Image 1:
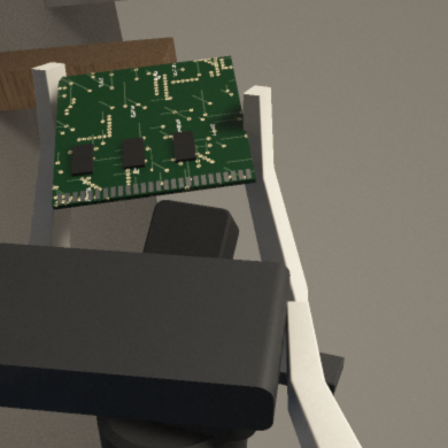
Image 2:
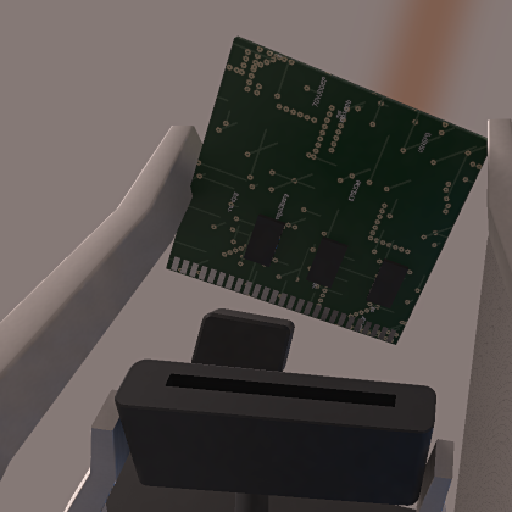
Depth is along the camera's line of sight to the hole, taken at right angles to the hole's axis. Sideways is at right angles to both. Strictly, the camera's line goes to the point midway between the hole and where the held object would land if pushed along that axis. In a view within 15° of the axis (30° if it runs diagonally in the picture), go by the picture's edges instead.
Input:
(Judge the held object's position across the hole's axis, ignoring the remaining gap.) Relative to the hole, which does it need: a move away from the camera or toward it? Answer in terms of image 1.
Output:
away
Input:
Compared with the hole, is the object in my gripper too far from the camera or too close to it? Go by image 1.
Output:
It's too close to the camera.
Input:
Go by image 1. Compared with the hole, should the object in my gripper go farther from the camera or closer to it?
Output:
It should go farther from the camera.
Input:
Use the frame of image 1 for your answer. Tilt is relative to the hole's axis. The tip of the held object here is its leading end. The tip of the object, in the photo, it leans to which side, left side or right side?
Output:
right
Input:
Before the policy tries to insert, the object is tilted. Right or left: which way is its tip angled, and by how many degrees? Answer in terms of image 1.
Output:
Right, 19 degrees
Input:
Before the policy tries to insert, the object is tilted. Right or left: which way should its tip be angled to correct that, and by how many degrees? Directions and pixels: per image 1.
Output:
Left, 19 degrees
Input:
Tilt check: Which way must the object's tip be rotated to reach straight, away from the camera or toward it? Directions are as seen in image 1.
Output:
The tip must be rotated 4° toward the camera.
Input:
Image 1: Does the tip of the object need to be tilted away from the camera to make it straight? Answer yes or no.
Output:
no
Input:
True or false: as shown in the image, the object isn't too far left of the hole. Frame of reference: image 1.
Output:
False
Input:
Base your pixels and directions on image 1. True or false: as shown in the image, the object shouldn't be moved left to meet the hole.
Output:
True
